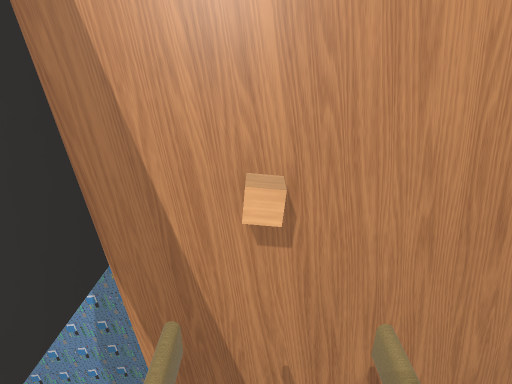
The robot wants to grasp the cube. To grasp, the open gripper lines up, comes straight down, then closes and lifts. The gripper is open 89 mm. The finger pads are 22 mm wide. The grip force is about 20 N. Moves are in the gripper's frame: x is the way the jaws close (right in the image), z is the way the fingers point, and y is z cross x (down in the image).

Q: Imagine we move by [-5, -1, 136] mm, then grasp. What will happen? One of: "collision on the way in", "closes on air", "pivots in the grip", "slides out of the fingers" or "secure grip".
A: closes on air
